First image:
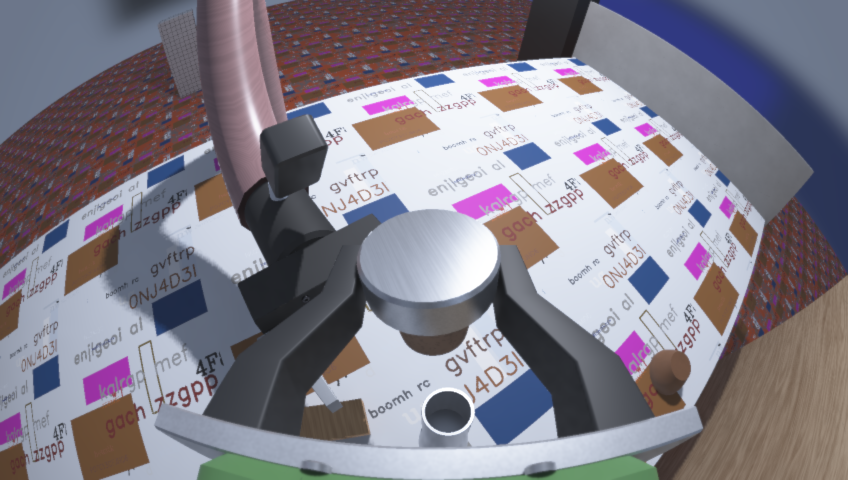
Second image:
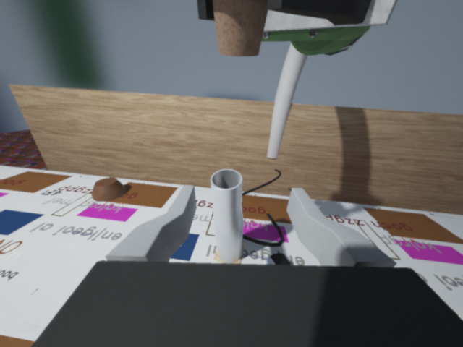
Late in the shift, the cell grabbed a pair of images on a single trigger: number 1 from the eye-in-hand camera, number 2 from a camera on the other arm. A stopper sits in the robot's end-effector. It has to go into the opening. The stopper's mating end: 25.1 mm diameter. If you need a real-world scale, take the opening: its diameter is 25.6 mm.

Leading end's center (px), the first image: [434, 326]
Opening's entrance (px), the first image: [448, 411]
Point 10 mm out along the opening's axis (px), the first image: [449, 405]
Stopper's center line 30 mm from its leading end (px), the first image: [428, 257]
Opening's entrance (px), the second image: [226, 178]
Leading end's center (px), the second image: [238, 54]
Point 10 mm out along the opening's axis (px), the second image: [226, 169]
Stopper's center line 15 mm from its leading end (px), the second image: [240, 14]
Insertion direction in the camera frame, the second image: [0.01, 0.78, 0.63]
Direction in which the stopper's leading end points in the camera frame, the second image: [-0.02, 0.75, 0.67]
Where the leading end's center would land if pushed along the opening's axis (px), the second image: [237, 180]
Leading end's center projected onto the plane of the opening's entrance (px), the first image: [431, 418]

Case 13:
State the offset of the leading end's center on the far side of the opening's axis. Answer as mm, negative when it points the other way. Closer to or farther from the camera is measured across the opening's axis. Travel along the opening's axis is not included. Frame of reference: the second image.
-2.9

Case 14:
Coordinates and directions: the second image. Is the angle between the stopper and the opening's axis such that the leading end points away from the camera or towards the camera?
Away

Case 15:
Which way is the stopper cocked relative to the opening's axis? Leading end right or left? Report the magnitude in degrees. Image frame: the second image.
Left, 2.1°

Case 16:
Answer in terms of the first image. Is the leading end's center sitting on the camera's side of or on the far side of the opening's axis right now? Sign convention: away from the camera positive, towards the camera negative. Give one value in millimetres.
-5.0

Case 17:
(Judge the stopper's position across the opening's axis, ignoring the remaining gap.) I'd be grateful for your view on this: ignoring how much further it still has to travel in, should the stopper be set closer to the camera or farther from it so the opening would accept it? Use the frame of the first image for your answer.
farther

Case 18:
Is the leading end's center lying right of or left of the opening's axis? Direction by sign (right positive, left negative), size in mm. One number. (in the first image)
-8.6

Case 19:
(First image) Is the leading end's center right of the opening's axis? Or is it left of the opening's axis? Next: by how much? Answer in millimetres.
Left, 8.6 mm
